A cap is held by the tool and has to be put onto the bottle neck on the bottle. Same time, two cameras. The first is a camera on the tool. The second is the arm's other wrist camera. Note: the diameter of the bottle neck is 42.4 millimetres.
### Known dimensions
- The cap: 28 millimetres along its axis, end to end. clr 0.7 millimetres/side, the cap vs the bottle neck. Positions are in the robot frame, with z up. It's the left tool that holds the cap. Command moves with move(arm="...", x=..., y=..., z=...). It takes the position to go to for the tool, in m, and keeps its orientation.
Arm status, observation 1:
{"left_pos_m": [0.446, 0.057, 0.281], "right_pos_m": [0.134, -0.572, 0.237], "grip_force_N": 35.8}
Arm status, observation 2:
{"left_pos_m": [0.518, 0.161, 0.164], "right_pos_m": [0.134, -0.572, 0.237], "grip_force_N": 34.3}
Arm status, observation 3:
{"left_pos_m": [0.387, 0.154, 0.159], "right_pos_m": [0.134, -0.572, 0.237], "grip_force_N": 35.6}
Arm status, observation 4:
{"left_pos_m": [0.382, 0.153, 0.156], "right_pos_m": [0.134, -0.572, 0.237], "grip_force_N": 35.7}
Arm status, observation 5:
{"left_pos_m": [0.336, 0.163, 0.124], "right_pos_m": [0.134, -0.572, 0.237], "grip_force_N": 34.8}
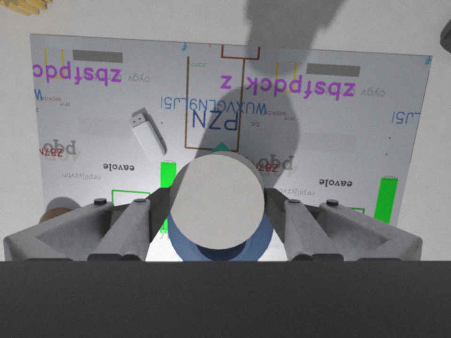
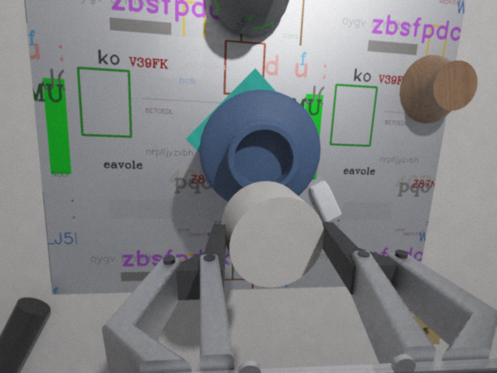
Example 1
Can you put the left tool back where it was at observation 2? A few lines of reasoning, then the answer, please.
Now at [0.336, 0.163, 0.124]
Move by [0.182, -0.002, 0.040]
x: 0.336 + 0.182 = 0.518
y: 0.163 - 0.002 = 0.161
z: 0.124 + 0.040 = 0.164
Final answer: move(arm="left", x=0.518, y=0.161, z=0.164)
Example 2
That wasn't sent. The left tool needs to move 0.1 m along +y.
move(arm="left", x=0.336, y=0.263, z=0.124)
